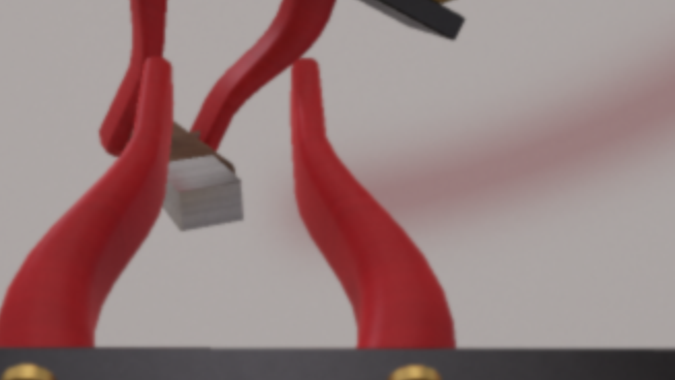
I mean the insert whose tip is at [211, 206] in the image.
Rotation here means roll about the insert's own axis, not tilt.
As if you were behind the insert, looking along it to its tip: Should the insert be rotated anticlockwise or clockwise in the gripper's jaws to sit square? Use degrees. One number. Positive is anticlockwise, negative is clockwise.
30
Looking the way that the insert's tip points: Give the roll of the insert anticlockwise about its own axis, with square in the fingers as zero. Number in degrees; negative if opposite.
-30
